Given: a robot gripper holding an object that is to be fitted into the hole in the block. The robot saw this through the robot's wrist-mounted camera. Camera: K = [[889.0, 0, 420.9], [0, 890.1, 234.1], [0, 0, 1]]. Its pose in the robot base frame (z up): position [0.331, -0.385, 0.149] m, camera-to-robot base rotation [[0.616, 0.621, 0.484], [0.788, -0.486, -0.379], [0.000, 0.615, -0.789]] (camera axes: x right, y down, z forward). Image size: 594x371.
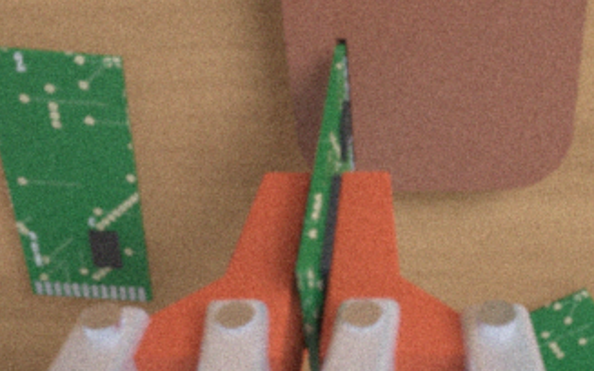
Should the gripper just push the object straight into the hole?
Yes. It's lined up and straight, so slide it straight in.

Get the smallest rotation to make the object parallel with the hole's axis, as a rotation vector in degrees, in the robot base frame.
[0, 0, 0]

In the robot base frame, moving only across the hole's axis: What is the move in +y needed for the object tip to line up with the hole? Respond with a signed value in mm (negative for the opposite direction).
0.1

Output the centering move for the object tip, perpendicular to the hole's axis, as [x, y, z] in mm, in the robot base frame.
[0.0, 0.1, 0.0]

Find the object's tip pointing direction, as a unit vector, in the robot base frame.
[0.00, 0.00, -1.00]

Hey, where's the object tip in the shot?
(344, 111)

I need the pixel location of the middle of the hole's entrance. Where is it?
(345, 105)

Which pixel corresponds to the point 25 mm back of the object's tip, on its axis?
(334, 191)

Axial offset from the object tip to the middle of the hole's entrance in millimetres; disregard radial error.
1.9 mm

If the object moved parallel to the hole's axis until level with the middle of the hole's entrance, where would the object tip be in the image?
(345, 105)
